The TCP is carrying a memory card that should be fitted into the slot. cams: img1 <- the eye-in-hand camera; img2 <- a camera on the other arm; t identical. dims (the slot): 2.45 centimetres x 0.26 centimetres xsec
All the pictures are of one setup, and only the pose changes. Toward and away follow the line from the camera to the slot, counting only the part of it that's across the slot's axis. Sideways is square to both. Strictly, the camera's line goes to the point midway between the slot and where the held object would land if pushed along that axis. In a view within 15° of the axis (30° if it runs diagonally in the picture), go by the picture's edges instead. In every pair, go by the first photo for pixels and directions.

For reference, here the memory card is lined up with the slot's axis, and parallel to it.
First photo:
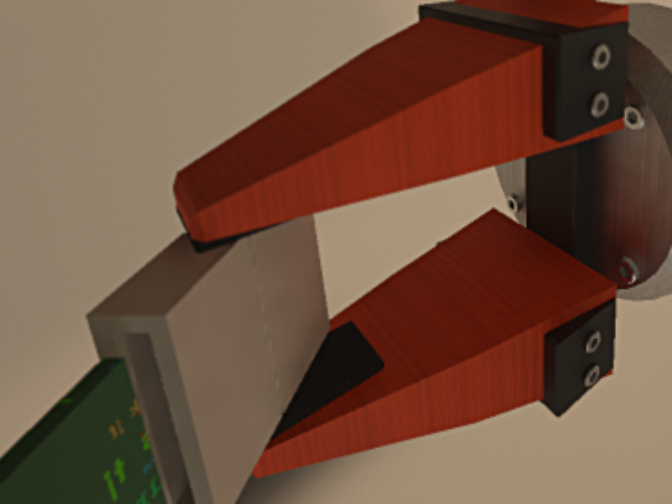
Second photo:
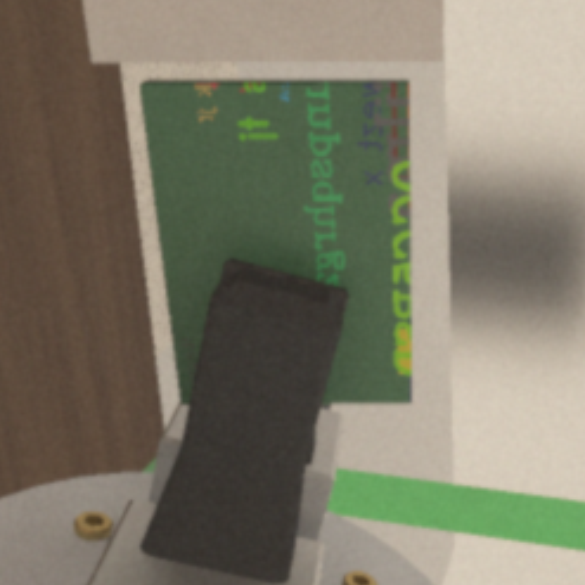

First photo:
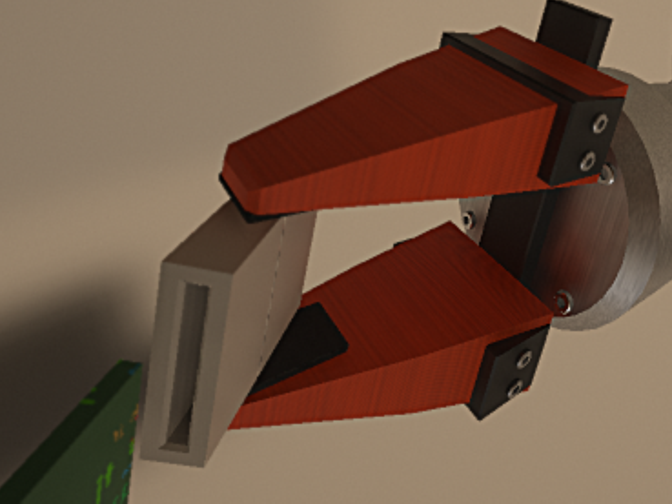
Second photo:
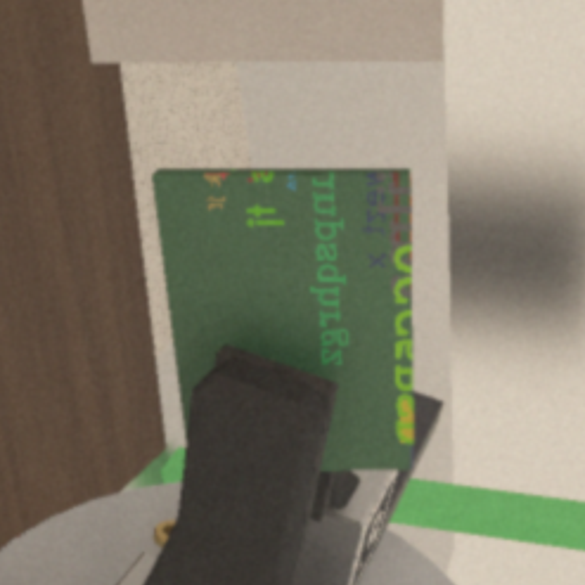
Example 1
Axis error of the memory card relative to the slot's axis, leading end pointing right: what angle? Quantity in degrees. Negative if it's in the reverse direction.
0

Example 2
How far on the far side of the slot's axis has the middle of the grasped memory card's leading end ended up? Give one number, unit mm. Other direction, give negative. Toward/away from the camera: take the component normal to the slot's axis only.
0.0

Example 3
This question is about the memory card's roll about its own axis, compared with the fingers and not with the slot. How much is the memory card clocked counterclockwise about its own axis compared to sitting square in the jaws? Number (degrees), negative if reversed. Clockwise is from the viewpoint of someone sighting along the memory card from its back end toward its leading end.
-16

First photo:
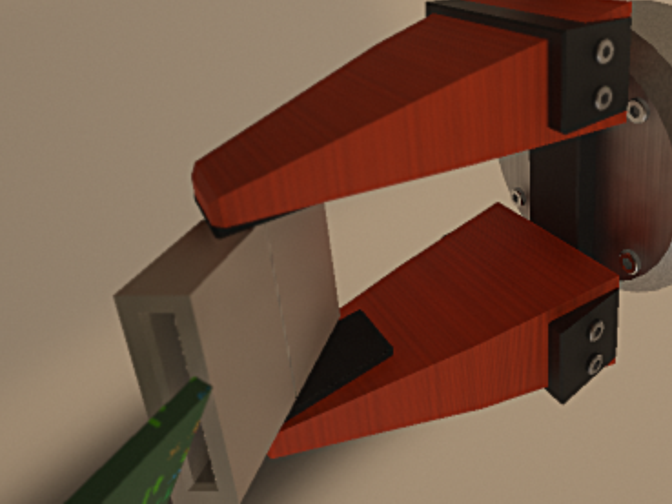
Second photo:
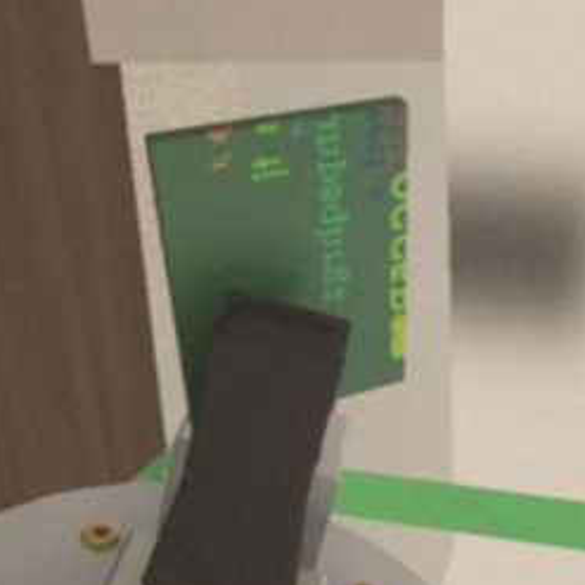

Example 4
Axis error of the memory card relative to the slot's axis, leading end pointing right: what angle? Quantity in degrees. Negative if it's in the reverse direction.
+9

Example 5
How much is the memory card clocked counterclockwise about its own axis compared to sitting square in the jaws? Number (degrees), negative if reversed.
-28
